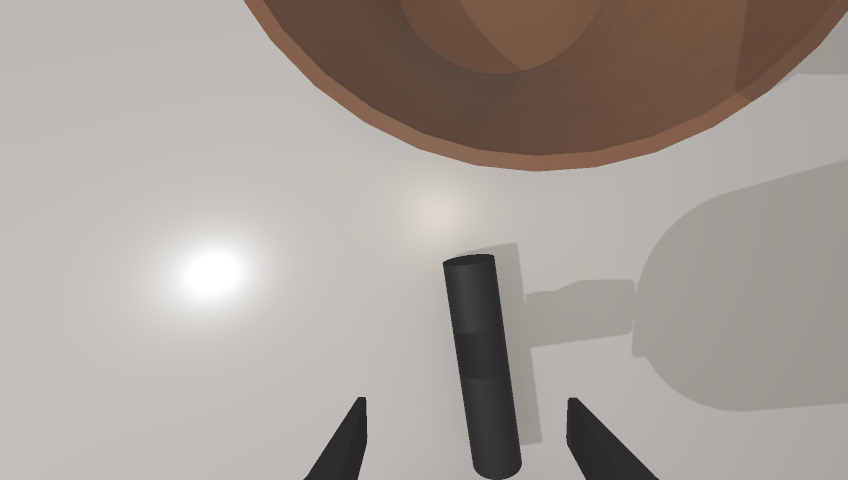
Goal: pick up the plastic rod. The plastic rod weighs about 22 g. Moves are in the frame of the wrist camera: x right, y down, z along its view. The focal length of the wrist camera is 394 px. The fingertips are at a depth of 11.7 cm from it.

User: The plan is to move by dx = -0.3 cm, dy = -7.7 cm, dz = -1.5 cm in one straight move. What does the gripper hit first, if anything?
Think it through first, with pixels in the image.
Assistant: Path of the gripper's tip: (466, 419) to (461, 147)
Height above the table: 4.6 cm to 5.2 cm
After 6.6 cm, a finger hits the bowl at (602, 159).
Answer: The bowl
